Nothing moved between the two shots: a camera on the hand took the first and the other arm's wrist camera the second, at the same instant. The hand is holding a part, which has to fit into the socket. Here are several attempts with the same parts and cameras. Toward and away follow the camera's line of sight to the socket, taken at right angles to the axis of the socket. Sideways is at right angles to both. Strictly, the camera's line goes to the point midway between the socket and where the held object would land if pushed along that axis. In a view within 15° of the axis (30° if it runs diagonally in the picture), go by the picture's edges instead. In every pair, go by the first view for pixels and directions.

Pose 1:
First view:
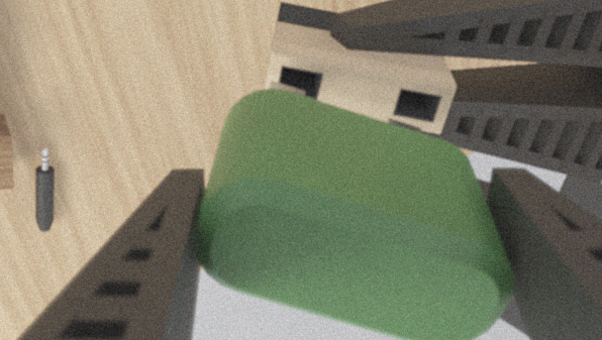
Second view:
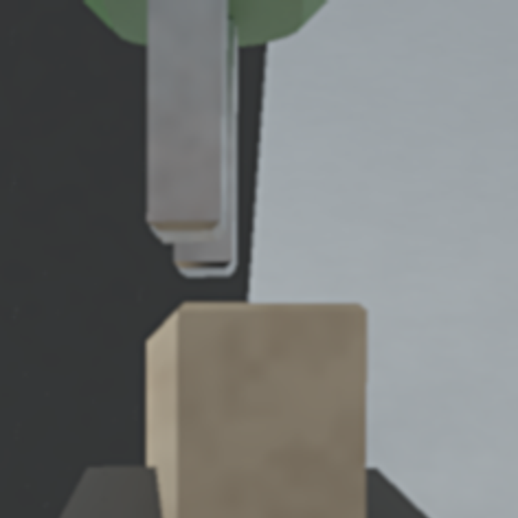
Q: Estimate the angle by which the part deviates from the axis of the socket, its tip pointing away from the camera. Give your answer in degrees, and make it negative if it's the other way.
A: 0

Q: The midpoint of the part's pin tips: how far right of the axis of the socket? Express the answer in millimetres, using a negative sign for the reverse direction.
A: -3.1
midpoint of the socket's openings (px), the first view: (358, 94)

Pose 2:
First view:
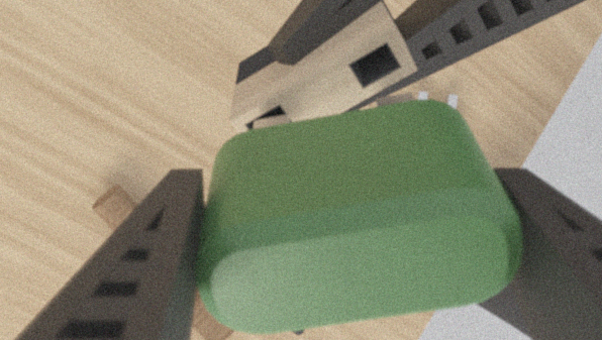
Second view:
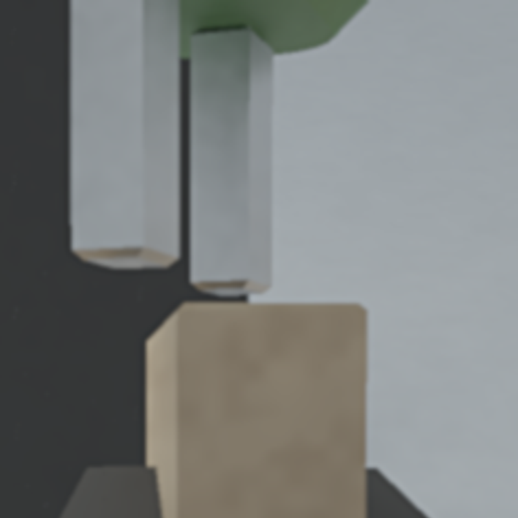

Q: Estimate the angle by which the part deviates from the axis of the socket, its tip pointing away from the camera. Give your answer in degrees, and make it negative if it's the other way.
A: 0

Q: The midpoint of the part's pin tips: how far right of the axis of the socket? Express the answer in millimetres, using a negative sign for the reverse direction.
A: 1.7
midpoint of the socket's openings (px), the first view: (321, 96)

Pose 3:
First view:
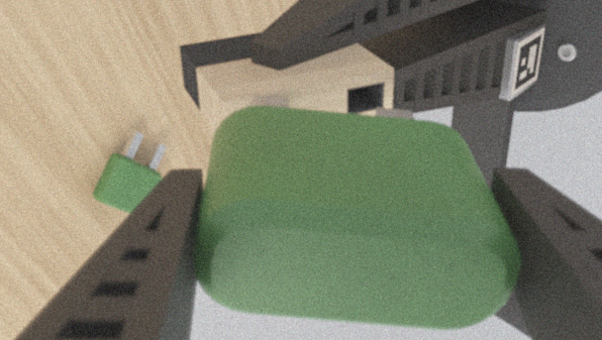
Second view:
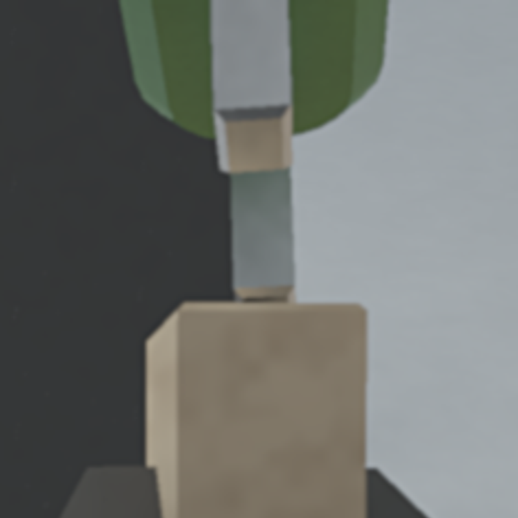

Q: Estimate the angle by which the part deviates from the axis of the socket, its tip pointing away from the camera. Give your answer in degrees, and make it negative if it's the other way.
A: 14

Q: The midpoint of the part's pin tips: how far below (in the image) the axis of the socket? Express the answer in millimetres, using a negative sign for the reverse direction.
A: -2.0
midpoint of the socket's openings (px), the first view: (312, 109)
